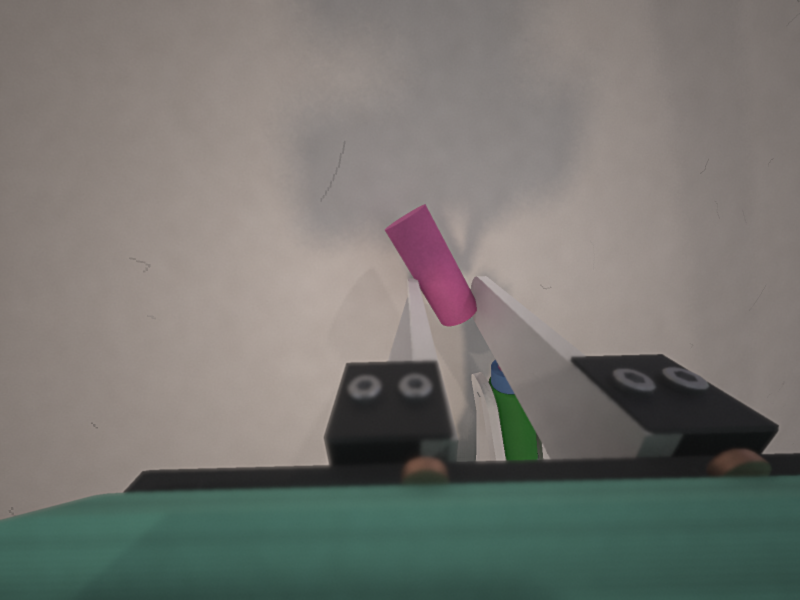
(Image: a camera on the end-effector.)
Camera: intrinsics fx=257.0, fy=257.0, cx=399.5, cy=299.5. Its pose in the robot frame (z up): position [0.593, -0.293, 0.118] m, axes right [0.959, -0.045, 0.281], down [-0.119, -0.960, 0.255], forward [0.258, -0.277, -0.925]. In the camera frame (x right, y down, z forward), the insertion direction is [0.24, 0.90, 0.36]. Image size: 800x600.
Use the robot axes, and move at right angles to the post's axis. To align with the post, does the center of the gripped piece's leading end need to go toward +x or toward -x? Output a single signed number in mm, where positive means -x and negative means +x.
-6.5
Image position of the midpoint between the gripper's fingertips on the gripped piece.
(443, 292)
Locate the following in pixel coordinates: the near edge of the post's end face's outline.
(507, 359)
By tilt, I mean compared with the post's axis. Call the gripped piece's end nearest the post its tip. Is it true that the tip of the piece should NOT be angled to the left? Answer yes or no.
no
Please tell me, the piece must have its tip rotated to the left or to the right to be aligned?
To the left.
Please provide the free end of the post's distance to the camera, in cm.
11.0 cm
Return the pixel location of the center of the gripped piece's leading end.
(458, 313)
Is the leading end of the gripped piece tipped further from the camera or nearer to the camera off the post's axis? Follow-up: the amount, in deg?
Further, 5°
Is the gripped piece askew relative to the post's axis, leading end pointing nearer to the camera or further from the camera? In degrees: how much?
Further, 5°
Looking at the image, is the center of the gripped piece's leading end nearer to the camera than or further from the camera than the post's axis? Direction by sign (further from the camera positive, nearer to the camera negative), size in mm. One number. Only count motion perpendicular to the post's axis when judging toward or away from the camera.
15.1
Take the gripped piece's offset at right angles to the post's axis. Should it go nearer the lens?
Yes
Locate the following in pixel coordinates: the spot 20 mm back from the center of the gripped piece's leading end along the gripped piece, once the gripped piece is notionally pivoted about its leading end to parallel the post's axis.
(451, 270)
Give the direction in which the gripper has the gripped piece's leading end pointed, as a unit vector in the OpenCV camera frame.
[0.51, 0.79, 0.33]
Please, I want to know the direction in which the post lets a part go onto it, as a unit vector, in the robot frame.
[0.22, -0.98, -0.03]
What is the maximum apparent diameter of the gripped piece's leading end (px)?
42 px
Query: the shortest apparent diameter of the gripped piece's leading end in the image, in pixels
20 px
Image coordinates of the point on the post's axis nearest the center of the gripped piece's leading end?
(503, 326)
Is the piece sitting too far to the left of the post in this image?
Yes
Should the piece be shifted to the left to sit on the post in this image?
No
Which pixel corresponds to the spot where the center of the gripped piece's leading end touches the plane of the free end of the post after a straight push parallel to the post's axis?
(463, 339)
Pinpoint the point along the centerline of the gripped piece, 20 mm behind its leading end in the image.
(437, 275)
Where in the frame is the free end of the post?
(506, 356)
